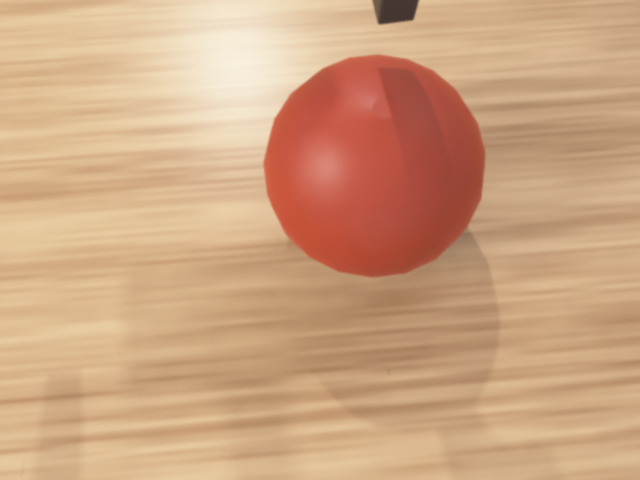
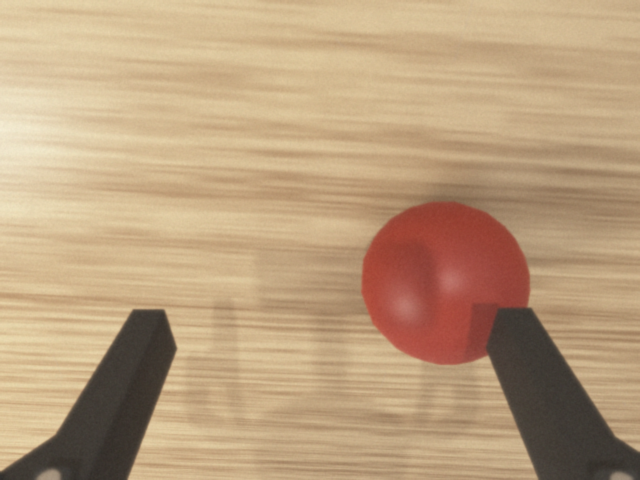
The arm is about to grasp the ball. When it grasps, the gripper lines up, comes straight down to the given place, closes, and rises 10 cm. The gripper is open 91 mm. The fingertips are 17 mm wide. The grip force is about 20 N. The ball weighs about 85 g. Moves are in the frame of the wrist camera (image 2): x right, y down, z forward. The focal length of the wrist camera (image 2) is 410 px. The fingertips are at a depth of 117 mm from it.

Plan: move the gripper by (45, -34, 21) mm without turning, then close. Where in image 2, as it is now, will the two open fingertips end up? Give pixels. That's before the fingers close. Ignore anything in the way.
(325, 215) and (598, 212)

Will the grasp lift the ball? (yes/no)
no
